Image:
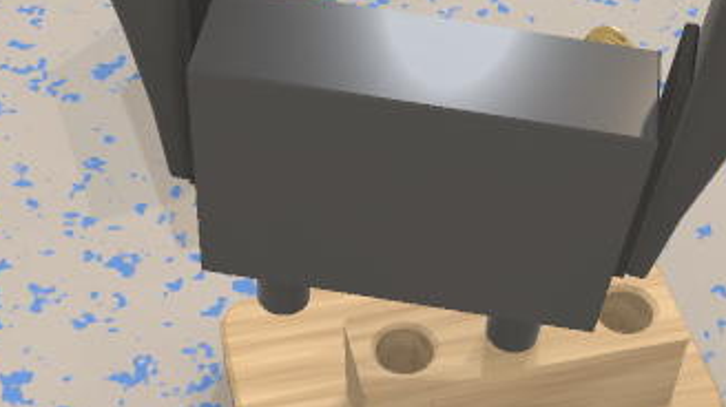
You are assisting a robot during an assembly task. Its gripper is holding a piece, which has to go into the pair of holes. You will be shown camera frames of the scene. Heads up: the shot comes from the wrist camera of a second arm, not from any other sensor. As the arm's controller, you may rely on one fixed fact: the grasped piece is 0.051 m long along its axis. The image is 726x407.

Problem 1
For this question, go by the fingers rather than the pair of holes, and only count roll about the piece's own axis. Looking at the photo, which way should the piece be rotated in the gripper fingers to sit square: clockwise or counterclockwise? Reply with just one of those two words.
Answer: clockwise
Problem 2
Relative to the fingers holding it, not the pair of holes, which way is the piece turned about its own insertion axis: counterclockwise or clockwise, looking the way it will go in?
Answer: Counterclockwise
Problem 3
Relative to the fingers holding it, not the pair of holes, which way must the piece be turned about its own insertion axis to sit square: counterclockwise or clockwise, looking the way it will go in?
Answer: Clockwise
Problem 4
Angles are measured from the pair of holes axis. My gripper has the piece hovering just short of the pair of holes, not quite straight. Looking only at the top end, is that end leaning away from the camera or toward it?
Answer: Toward the camera.
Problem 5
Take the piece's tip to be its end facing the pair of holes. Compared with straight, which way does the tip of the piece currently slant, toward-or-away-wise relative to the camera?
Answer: Away from the camera
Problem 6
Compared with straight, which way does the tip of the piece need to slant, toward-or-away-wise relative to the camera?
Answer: Toward the camera
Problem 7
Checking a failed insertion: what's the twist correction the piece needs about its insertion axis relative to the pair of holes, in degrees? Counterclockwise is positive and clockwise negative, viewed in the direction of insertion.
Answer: 21°
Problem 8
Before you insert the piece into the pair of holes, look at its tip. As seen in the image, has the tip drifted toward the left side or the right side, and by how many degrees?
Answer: The left side, 4 degrees
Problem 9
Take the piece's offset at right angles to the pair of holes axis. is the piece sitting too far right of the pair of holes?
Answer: no
